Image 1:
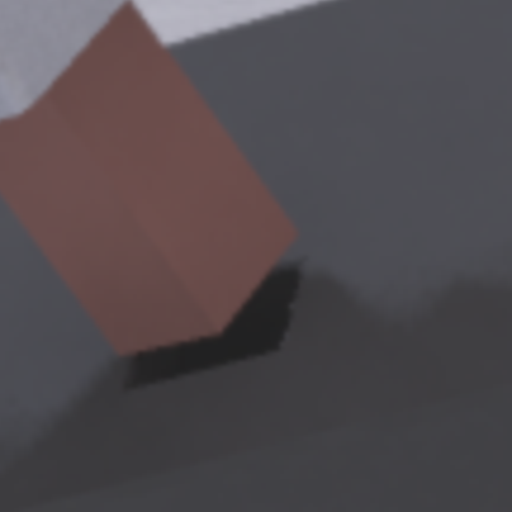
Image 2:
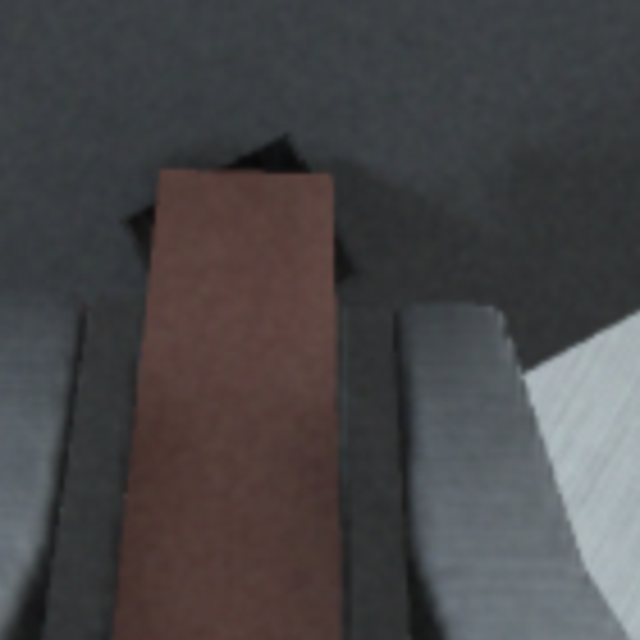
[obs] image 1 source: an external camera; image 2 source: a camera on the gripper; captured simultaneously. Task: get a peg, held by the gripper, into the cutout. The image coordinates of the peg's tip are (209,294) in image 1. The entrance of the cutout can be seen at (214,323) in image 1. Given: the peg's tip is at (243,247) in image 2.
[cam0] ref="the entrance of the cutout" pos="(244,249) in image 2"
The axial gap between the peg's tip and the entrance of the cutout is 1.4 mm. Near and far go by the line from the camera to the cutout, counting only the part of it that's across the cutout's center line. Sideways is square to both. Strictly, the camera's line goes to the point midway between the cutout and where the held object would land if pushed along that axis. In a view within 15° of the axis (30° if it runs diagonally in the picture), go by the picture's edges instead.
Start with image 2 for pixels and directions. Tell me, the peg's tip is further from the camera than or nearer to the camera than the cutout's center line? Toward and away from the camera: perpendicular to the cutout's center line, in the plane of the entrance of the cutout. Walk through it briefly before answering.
Image 2: tip at (243,247), cutout at (244,249)
Image 1: tip at (209,294), cutout at (214,323)
Let g be the gap along the axis, d the offset away from image 2's camera, and s the offset to the right in image 2
s ≈ 0.0 mm
In image 2 it looks -0.1 mm out along the axis: 0.49 g + 0.87 d = -0.1
In image 1 it looks 1.7 mm out along the axis: 0.89 g - 0.41 d - 0.19 s = 1.7
Solving: g = 1.5 mm, d = -0.9 mm
Answer: Nearer
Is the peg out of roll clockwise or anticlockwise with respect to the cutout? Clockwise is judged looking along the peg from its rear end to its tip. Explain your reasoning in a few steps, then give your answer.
Across its tip, its midline runs from (158,244) to (328,250)
Matched to the cutout, that would run from (166,278) to (321,216)
So it's rolled about 27° clockwise
Answer: Clockwise
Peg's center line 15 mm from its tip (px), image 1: (65,96)
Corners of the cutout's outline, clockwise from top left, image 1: (153,300), (299,260), (278,347), (127,387)
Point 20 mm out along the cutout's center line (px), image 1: (86,36)
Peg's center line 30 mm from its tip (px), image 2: (228,609)
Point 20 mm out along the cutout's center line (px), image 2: (327,442)
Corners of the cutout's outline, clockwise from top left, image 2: (127,221), (286,138), (357,276), (202,359)
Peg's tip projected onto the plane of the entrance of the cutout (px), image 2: (238,235)
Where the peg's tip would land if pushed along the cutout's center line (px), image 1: (218,314)
